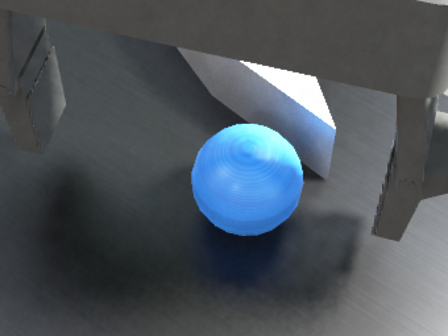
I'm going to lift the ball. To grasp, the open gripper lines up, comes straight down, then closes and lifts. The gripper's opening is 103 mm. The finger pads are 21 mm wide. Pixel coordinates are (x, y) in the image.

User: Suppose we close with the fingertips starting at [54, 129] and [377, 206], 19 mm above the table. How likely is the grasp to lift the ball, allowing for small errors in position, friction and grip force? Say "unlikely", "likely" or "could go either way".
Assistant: likely
